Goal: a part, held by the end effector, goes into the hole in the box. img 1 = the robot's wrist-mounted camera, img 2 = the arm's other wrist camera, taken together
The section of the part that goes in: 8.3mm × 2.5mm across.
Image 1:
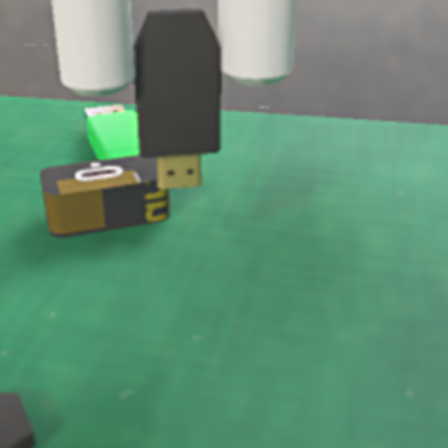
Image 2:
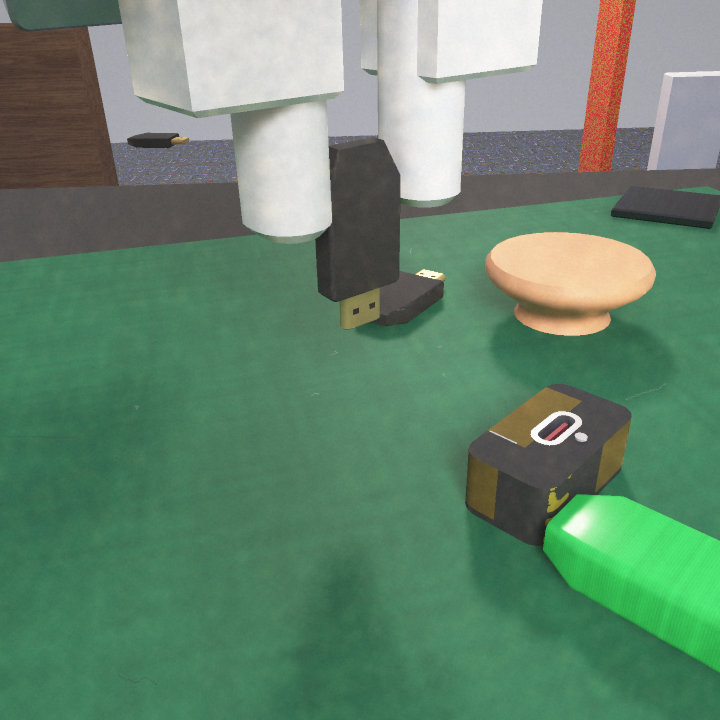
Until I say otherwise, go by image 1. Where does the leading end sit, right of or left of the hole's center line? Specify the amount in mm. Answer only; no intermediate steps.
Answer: 16.8 mm right
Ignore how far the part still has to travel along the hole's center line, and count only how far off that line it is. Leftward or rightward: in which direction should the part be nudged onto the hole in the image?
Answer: Leftward
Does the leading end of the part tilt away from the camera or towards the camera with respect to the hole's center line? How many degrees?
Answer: 1 degree towards
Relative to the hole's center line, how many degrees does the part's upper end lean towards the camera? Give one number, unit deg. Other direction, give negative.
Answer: -1
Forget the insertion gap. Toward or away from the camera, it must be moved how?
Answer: Away from the camera
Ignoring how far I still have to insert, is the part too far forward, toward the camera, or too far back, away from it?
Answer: It's too far forward.
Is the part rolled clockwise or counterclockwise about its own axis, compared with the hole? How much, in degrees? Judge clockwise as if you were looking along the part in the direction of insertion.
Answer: 9 degrees clockwise
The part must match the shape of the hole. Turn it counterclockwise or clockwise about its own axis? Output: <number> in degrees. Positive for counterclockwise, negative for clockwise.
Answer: 9
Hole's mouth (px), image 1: [98, 173]
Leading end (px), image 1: [179, 185]
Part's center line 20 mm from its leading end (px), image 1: [177, 81]
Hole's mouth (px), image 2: [556, 427]
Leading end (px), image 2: [360, 322]
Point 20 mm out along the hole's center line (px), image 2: [571, 320]
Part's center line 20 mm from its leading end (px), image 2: [358, 216]
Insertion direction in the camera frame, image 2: [0.03, 0.87, 0.49]
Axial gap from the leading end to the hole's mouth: 11.7 mm
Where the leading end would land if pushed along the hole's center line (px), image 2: [361, 377]
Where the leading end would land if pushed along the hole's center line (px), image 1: [181, 239]
